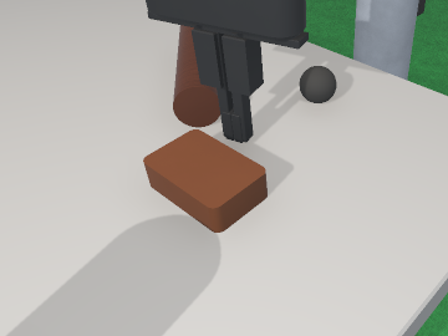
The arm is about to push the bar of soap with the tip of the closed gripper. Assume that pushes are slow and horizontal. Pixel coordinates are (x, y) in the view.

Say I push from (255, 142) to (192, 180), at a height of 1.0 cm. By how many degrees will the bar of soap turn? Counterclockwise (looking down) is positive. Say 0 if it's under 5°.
24
